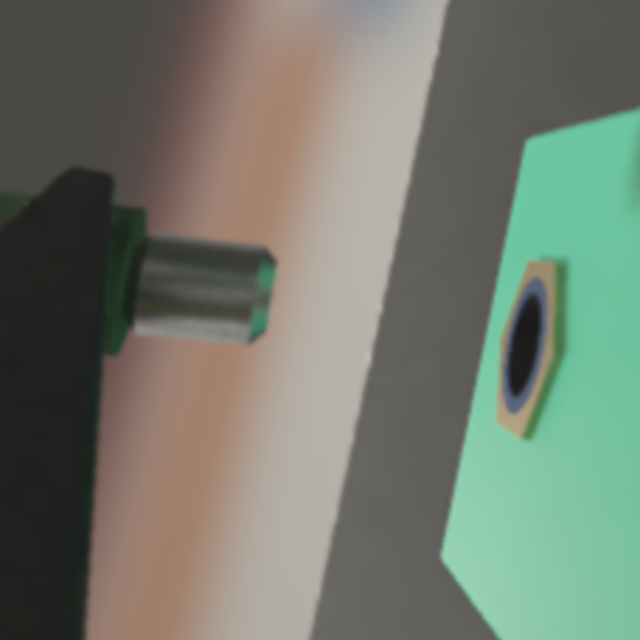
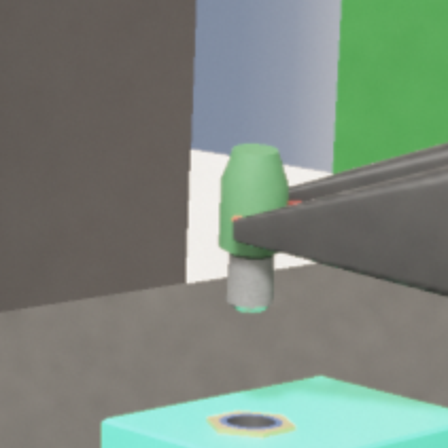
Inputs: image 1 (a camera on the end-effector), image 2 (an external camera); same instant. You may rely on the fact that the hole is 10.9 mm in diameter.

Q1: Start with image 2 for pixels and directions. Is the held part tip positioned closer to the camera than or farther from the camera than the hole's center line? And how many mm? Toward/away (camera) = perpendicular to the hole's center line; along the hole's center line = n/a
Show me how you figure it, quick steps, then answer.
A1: Image 2: tip at (249, 307), hole at (251, 421)
Image 1: tip at (272, 296), hole at (524, 344)
Let g be the gap along the axis, d the offset away from image 2's camera, and s the offset to the right in image 2
s ≈ -1.4 mm
In image 2 it looks 25.2 mm out along the axis: 0.97 g + 0.25 d = 25.2
In image 1 it looks 0.1 mm across the axis (down is positive): -0.66 d + 0.75 s = 0.1
Solving: g = 26.4 mm, d = -1.7 mm
Answer: closer, 1.7 mm
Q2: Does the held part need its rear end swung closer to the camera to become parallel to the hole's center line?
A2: no
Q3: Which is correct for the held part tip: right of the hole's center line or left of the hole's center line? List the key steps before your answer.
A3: Tip at (249, 307), hole at (251, 421)
Gap along the axis ≈ 26.5 mm
Pushed straight in, it lands at (244, 423)
Its miss has a component of 6.5 px left
Scale that way ≈ 4.54 px/mm
Offset = 6.5 / 4.54 = 1.4 mm
Answer: left
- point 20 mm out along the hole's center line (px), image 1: (338, 308)
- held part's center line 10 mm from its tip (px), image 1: (171, 285)
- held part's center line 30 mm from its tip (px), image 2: (254, 175)
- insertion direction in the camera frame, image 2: [-0.08, 0.97, 0.22]
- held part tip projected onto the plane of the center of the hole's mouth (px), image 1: (518, 344)
